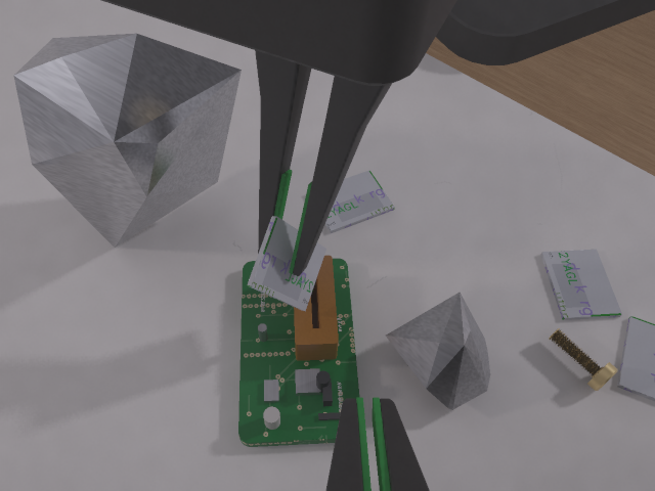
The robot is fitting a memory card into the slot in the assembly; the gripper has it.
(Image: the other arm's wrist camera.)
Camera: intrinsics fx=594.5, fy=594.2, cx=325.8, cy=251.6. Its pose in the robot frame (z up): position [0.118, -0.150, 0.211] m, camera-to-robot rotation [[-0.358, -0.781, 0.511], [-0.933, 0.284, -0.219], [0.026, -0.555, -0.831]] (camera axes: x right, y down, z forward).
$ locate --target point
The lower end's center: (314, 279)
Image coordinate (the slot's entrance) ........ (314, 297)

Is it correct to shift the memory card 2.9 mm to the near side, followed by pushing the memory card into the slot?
Not yet. Tilt the memory card's rear end 32 degrees right and 12 degrees to the far side, pivoting on its lower end. Roll it 28 degrees counterclockwise, as seen from its rear end. Then make that move, and slide it straight in.

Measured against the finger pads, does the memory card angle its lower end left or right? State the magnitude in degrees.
24 degrees right

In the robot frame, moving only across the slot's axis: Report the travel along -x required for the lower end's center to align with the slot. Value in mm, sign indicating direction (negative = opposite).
2.8

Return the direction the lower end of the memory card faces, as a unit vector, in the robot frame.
[-0.02, -0.55, -0.83]

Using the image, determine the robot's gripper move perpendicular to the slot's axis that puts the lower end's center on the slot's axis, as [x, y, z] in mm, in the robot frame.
[-2.8, 0.8, 0.0]

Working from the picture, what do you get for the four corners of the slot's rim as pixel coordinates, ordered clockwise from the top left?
(309, 270), (316, 269), (319, 327), (312, 327)

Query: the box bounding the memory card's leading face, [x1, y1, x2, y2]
[301, 247, 326, 311]

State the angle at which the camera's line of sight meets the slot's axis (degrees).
29

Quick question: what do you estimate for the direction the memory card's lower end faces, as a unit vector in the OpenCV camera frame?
[0.50, 0.32, 0.80]

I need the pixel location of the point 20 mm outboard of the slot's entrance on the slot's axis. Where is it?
(315, 269)

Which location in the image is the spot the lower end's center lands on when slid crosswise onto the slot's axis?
(314, 286)

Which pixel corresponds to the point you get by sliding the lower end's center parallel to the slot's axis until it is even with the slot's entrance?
(313, 291)

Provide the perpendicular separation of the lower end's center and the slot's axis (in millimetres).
2.9
